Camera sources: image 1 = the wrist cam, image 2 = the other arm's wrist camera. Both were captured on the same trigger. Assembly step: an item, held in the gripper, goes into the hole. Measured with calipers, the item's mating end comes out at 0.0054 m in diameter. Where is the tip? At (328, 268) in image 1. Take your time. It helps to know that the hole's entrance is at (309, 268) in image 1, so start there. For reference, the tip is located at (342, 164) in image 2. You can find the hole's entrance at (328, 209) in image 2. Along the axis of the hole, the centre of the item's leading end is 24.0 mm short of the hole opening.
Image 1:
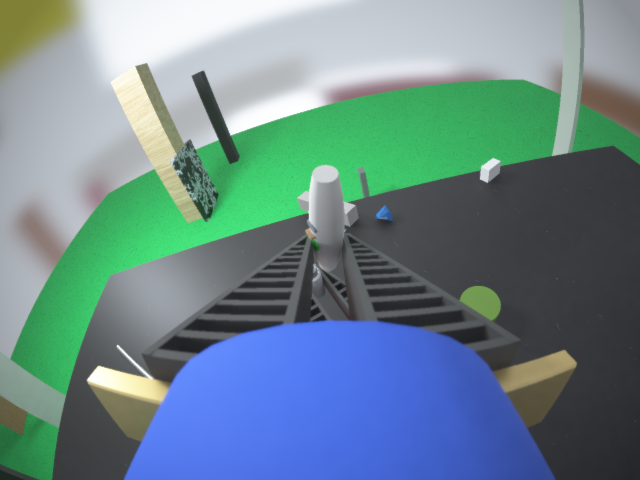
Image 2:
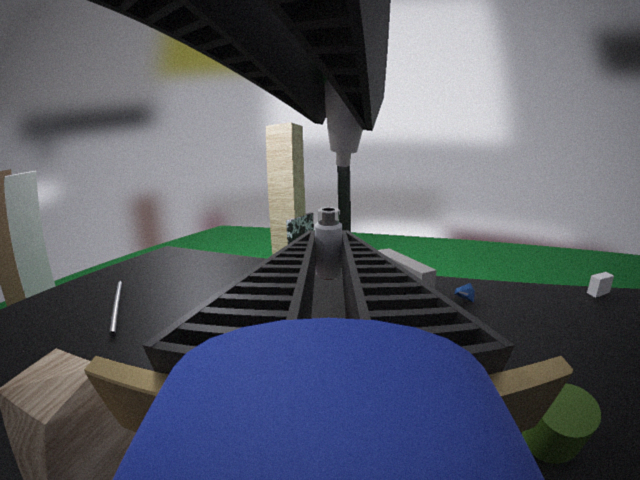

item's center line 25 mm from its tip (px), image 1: (327, 244)

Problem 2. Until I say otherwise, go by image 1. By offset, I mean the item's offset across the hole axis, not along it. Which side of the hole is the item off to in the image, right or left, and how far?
Right, 11.5 mm

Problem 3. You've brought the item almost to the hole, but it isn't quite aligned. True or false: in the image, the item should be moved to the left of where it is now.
True
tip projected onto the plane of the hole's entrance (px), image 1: (333, 288)

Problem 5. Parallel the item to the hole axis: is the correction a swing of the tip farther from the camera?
no

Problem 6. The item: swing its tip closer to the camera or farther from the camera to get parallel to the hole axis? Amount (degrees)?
8° closer
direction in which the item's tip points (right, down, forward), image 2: [-0.04, 0.84, 0.54]
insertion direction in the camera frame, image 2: [0.00, 0.91, 0.41]

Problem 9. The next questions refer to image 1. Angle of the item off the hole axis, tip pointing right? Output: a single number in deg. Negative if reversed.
-5

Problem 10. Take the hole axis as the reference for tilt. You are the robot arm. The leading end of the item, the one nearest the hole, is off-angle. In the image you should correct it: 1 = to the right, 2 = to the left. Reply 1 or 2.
1
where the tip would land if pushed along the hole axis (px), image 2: (341, 226)

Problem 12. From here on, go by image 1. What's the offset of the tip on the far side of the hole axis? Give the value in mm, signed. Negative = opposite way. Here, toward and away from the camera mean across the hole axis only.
-21.1

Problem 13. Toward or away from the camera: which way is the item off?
Toward the camera
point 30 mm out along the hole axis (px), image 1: (300, 240)
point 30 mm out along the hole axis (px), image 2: (328, 144)
